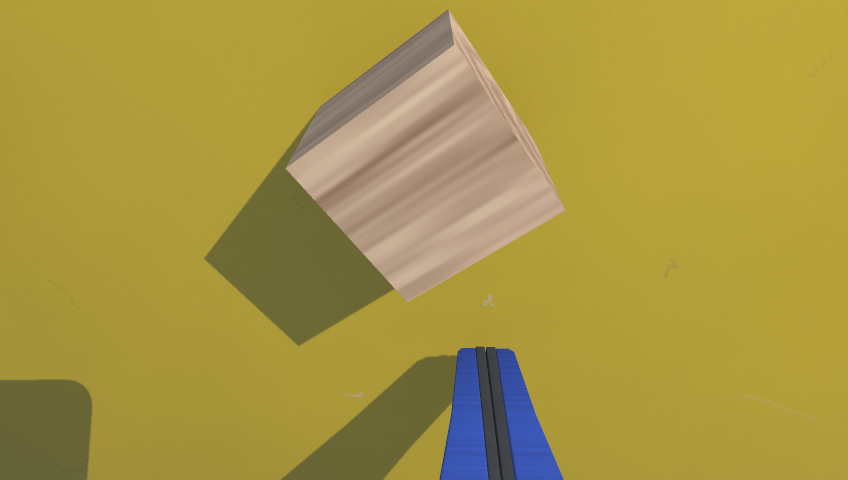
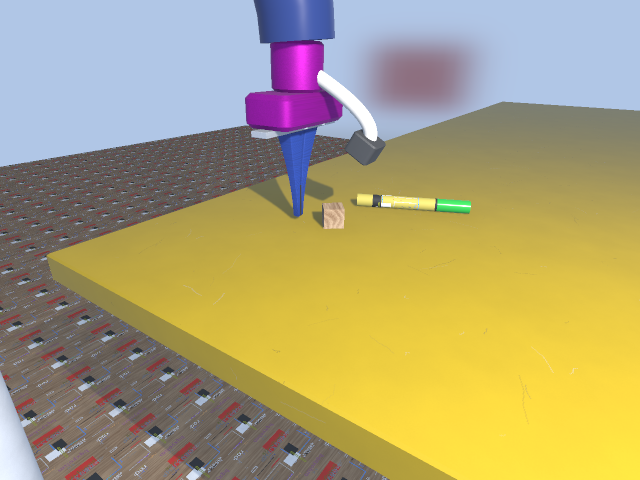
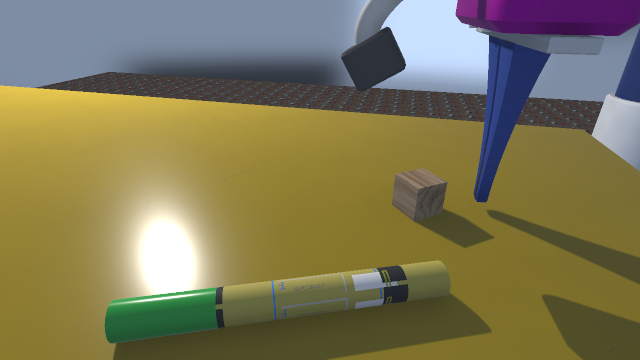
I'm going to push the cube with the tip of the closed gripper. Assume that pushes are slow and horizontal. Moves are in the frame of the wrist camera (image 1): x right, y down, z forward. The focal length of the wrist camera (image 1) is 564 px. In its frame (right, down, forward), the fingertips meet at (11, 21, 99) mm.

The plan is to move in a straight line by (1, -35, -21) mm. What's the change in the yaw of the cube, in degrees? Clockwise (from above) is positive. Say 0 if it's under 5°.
-27

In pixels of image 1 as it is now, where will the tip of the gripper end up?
(509, 141)

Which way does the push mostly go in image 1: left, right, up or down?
up

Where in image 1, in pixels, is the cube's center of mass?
(428, 152)

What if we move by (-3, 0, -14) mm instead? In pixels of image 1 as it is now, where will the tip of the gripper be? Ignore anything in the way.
(476, 379)
